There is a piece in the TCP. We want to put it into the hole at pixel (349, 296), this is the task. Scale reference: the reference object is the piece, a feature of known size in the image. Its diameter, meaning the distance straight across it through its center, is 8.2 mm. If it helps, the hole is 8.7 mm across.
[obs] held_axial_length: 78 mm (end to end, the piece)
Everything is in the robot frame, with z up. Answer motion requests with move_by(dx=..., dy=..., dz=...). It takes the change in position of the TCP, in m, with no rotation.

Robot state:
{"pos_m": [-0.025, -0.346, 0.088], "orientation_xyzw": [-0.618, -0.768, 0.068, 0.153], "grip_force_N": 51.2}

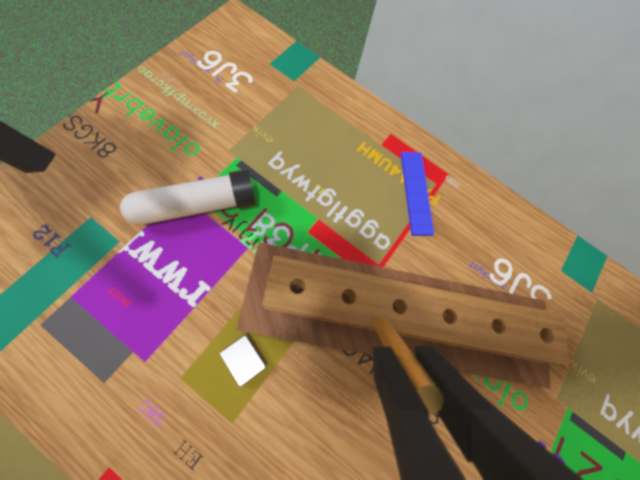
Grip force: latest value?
51.2 N
